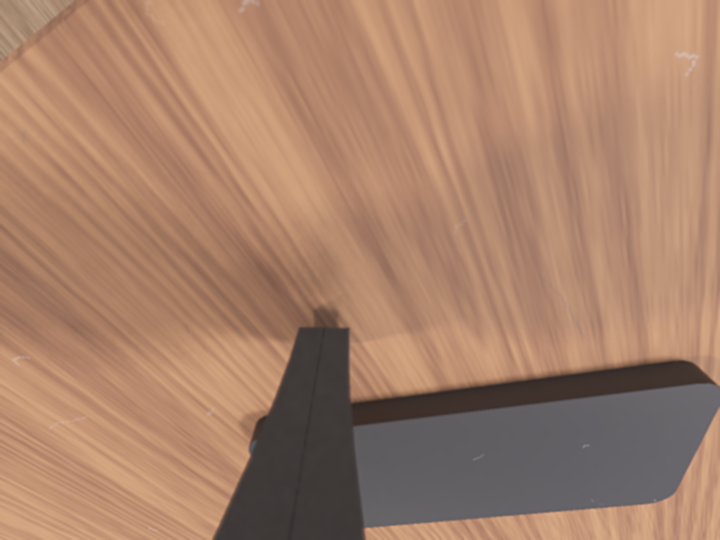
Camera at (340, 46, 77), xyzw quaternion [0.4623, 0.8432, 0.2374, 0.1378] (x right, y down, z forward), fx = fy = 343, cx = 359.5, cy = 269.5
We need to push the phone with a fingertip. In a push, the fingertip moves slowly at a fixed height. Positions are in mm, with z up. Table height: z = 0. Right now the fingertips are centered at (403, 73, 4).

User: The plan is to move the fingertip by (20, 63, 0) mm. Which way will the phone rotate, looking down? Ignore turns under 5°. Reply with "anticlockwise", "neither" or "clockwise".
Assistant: neither
